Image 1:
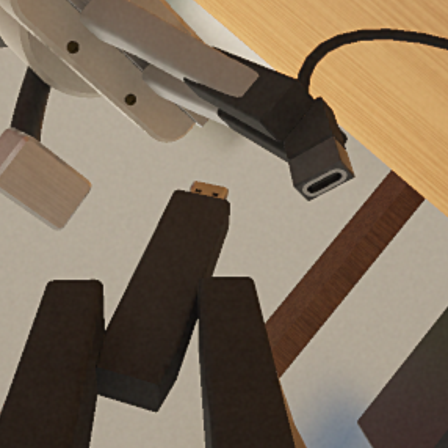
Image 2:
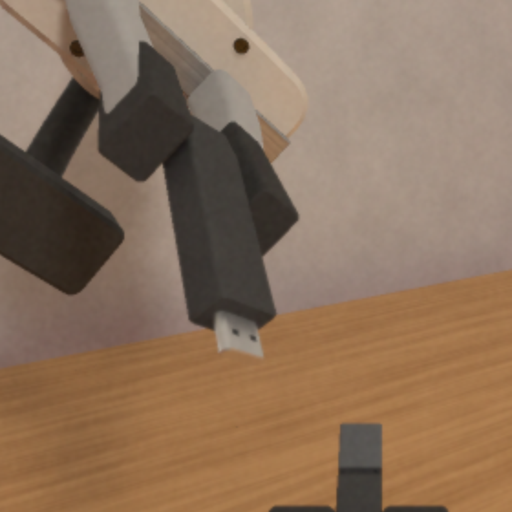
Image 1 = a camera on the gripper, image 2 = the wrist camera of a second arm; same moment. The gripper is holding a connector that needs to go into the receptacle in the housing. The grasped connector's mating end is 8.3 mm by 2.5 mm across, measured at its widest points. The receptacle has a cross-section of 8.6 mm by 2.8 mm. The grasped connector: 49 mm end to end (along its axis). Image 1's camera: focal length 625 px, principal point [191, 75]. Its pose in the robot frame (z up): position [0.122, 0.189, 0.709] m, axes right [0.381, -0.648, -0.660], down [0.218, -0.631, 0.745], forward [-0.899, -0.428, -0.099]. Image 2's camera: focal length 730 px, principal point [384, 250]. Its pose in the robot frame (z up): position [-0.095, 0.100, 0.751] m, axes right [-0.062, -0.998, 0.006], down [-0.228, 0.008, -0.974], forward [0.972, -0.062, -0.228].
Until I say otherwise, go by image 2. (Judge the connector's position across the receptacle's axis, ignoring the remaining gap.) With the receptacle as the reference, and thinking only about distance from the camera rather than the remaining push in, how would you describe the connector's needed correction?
Further from the camera
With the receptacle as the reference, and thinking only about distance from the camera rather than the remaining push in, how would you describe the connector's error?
Closer to the camera than the target
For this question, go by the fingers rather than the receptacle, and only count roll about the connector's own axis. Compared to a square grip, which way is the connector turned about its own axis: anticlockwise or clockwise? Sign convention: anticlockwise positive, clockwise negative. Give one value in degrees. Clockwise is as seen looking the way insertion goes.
-1
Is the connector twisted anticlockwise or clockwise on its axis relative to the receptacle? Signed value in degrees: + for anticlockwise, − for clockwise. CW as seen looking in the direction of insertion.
-39
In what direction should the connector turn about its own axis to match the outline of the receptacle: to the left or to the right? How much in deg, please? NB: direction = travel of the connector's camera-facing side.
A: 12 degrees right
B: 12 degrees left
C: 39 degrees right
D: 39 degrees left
C
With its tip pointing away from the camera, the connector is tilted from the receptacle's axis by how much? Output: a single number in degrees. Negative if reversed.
8
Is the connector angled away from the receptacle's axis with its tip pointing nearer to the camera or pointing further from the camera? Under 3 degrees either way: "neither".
Further
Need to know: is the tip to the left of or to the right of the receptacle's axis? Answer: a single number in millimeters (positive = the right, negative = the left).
-19.7
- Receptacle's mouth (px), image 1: [324, 182]
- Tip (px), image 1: [210, 187]
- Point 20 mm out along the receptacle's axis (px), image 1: [345, 257]
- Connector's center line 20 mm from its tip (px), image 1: [183, 253]
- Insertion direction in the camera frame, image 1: [-0.03, -0.59, 0.80]
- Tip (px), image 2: [242, 358]
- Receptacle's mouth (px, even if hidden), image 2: [361, 443]
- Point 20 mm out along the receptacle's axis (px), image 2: [364, 347]
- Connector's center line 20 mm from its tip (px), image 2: [220, 254]
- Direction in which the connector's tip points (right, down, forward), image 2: [0.29, 0.77, -0.57]
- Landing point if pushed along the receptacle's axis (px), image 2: [240, 372]
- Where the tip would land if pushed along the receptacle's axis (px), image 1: [209, 178]
